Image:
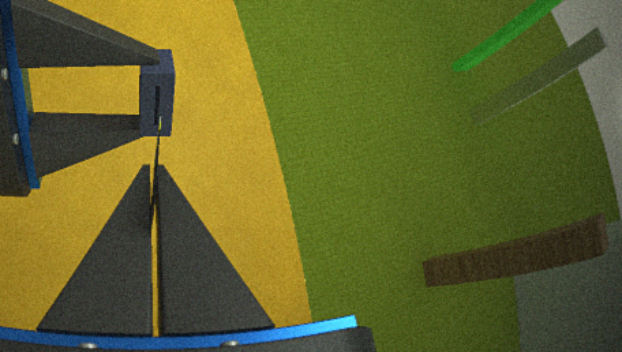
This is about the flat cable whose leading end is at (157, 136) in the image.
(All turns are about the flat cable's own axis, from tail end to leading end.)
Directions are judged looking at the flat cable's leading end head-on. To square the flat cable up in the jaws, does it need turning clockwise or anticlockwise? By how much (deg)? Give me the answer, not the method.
Clockwise, 4°
